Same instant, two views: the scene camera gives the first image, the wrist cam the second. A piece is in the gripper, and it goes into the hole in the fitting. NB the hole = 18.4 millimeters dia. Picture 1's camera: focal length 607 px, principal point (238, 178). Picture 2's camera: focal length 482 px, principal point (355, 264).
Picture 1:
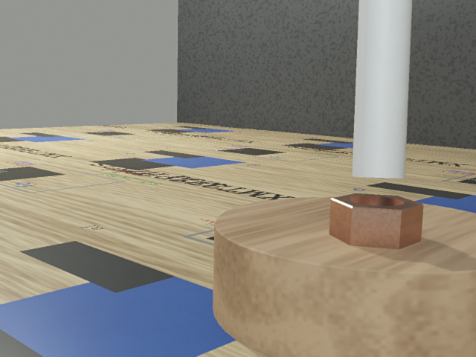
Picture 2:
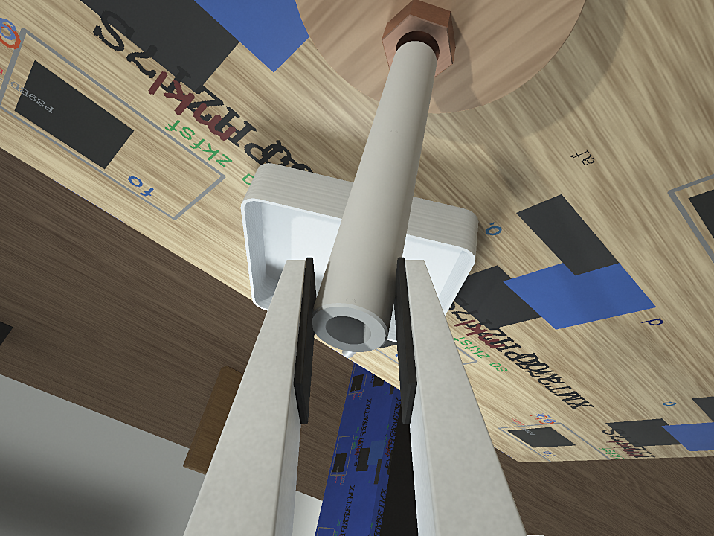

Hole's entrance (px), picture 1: (376, 200)
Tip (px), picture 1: (378, 177)
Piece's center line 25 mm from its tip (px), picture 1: (381, 104)
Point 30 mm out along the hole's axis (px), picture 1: (381, 114)
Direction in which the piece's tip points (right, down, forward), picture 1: [-0.04, 1.00, 0.03]
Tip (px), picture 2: (414, 63)
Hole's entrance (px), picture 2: (417, 52)
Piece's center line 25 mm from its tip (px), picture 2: (407, 92)
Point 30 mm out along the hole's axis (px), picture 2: (406, 95)
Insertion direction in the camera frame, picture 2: [0.21, -0.80, 0.57]
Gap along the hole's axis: 8 mm
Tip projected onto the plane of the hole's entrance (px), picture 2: (417, 52)
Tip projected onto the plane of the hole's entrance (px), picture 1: (376, 200)
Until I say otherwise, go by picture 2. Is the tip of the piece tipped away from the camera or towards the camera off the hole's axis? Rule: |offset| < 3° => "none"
Away
